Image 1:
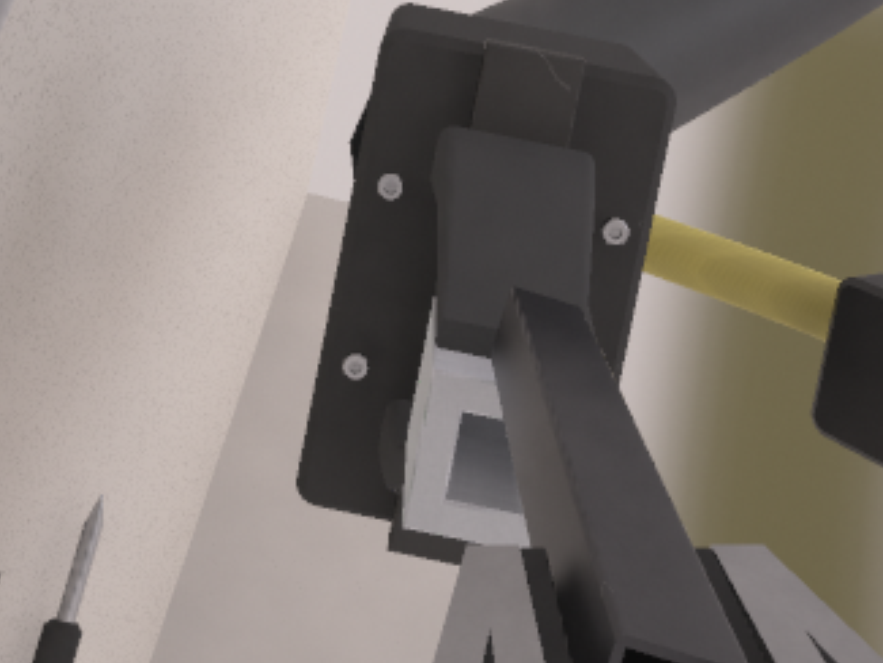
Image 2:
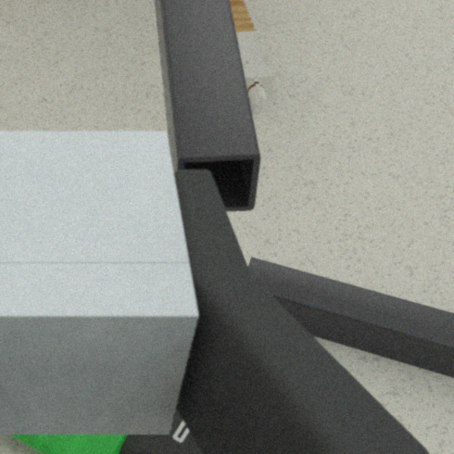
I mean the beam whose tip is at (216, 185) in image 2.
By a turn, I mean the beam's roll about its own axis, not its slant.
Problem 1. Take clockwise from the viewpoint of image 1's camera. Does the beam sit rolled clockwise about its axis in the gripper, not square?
yes

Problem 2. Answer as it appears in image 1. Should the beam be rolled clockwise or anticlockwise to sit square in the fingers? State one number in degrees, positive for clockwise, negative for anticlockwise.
-17

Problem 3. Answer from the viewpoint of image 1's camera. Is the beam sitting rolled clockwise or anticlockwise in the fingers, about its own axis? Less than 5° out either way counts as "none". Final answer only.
clockwise
